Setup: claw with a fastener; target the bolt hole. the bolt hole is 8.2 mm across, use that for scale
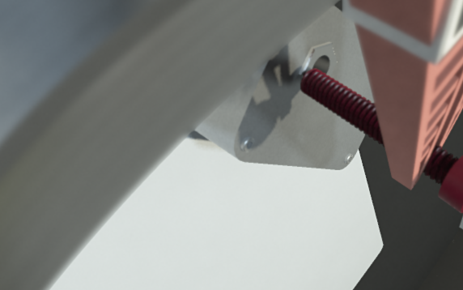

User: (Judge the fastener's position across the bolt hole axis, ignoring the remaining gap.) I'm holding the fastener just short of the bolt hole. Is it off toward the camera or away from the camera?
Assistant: It's off toward the camera.
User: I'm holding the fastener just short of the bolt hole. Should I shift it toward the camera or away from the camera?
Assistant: I should shift it away from the camera.
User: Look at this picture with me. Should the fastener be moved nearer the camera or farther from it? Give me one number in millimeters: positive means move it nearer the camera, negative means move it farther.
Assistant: -5.5 mm
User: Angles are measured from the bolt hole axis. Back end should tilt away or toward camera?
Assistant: away
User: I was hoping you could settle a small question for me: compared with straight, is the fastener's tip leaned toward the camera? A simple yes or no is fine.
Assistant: No
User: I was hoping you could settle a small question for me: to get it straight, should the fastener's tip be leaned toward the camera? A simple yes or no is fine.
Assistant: Yes
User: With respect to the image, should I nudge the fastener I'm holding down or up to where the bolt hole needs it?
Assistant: up
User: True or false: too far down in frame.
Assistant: True
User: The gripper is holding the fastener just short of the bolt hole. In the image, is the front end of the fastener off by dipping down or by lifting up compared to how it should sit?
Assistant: up
